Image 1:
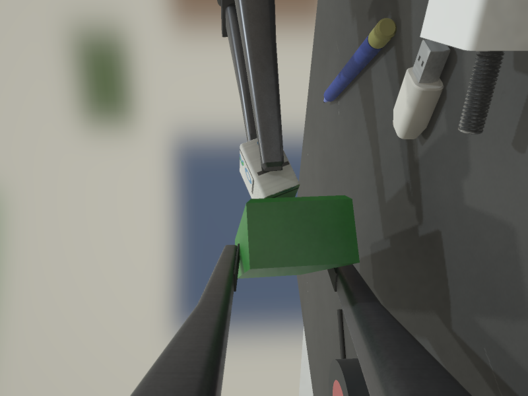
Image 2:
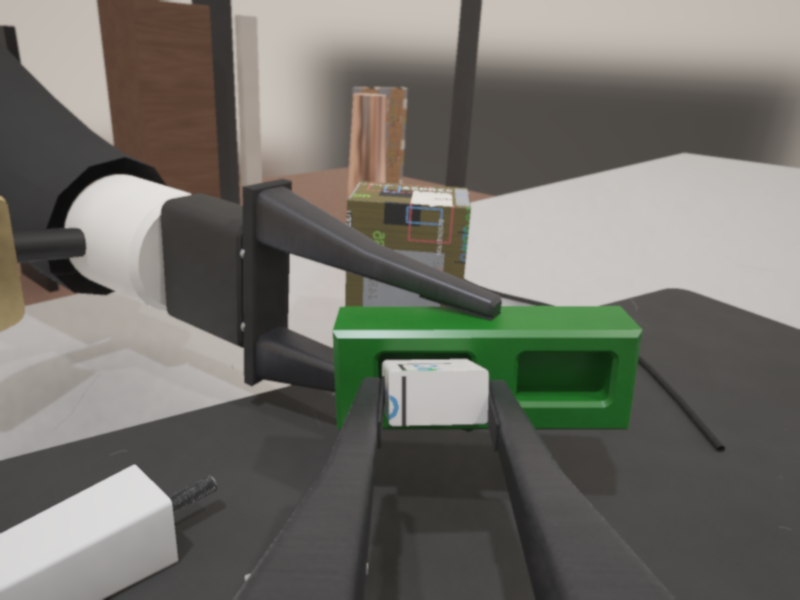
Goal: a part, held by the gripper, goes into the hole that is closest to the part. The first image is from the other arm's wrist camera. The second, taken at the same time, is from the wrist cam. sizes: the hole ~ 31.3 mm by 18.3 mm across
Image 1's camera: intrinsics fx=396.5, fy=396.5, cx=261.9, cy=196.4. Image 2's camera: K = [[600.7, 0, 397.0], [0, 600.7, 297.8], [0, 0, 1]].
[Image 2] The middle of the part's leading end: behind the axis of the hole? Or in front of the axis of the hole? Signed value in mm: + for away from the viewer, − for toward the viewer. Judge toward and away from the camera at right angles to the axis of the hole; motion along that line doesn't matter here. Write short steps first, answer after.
Image 2: leading end at (426, 384), hole at (424, 379)
Image 1: leading end at (279, 202), hole at (281, 212)
Let g be the gap along the axis, d the offset away from image 2's camera, and s the offset to the right in image 2
s ≈ 0.4 mm
In image 2 it looks 1.5 mm out along the axis: 0.46 g + 0.89 d = 1.5
In image 1 it looks 4.4 mm out along the axis: 0.98 g - 0.04 d - 0.18 s = 4.4
Solving: g = 4.5 mm, d = -0.7 mm
Answer: -0.7
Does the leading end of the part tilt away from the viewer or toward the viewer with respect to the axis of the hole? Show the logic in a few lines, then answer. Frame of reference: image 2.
Leading end at (426, 384)
20 mm back along its center line: (436, 394)
If it were straight, that would be at (428, 416)
The difference has a component of 18.9 px toward the viewer
At about 2.98 px/mm, that's 18.9 / 2.98 = 6.3 mm
Its tail end leans asin(6.3 / 20) = 18° that way, so its leading end points away from the viewer
Answer: Away
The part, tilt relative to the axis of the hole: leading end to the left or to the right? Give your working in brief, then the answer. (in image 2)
Leading end at (426, 384)
20 mm back along its center line: (436, 394)
If it were straight, that would be at (428, 416)
The difference has a component of 9.1 px to the right
At about 3.39 px/mm, that's 9.1 / 3.39 = 2.7 mm
Its tail end leans asin(2.7 / 20) = 8° that way, so its leading end points to the left
Answer: Left
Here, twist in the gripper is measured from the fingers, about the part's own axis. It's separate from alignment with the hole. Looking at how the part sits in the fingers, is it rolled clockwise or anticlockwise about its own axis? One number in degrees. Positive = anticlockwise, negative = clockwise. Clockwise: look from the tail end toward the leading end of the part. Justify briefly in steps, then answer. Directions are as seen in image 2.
Across its leading end, its midline runs from (382, 384) to (469, 383)
Square in the fingers, that would run from (382, 384) to (469, 384)
So it's rolled about 1° anticlockwise
Answer: 1
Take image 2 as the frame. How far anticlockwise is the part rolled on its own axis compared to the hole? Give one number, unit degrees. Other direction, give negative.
-1
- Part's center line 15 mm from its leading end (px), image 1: (265, 172)
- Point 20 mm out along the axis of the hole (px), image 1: (278, 167)
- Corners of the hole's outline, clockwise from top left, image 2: (377, 354), (472, 354), (470, 403), (378, 403)
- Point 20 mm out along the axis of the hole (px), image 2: (426, 410)
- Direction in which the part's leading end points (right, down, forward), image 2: [-0.10, -0.01, 1.00]
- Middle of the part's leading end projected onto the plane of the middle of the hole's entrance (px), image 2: (426, 377)
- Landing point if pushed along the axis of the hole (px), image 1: (279, 212)
